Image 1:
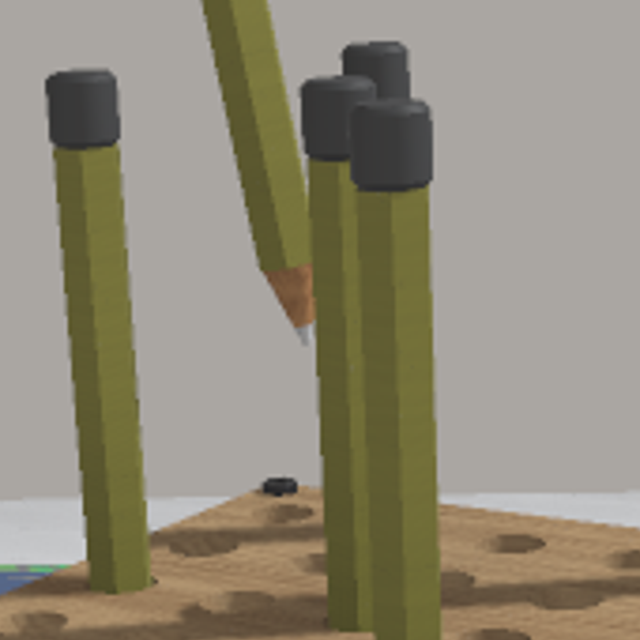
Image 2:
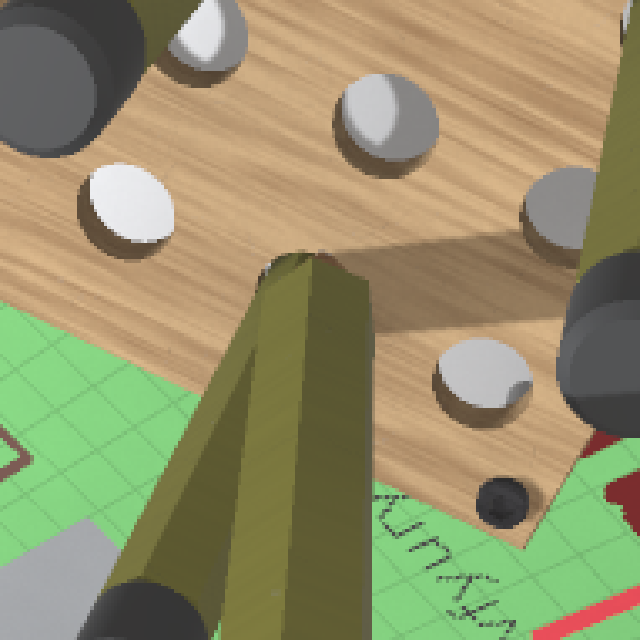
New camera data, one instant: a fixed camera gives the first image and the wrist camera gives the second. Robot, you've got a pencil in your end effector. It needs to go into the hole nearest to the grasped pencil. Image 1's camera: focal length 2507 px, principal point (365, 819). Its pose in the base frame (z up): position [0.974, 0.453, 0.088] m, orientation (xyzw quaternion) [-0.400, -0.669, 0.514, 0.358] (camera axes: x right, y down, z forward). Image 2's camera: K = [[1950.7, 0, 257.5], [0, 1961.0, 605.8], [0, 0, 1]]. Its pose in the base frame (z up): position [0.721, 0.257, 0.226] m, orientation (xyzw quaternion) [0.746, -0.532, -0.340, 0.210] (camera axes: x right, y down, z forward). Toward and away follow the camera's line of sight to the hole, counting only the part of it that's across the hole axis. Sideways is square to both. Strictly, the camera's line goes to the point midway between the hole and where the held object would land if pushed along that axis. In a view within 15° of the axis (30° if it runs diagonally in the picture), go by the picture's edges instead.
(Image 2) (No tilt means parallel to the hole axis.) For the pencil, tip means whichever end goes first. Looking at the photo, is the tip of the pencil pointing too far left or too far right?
It's pointing too far left.

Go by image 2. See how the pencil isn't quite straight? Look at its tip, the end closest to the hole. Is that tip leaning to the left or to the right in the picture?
Left

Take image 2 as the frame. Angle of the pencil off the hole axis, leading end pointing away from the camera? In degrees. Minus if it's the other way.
4

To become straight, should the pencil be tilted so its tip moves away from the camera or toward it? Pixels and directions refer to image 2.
It should be tilted so its tip moves toward the camera.

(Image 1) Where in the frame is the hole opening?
(318, 563)

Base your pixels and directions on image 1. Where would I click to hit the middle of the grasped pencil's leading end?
(307, 345)

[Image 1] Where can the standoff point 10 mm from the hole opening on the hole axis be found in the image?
(315, 504)

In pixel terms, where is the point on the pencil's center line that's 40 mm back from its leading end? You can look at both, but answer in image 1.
(253, 91)

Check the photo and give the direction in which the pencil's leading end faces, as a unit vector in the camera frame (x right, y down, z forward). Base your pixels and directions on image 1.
[0.20, 0.91, 0.35]

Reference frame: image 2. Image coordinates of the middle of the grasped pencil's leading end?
(323, 255)

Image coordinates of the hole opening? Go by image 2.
(385, 127)

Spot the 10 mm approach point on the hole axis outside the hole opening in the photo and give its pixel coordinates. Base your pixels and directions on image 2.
(370, 159)

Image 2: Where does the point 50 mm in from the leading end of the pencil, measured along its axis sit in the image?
(305, 522)

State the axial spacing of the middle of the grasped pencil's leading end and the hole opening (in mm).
36.4 mm

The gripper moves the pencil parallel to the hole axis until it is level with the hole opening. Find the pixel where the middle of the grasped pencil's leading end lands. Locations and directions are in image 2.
(385, 124)

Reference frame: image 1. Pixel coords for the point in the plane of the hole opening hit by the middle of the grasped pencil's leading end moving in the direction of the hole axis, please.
(318, 564)
